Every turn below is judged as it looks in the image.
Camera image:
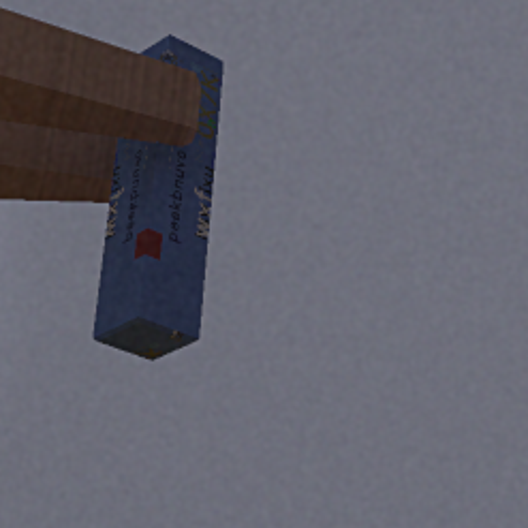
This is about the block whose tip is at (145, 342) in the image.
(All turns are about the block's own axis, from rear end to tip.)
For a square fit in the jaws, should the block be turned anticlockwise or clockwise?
anticlockwise
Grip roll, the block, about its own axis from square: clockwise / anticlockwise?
clockwise
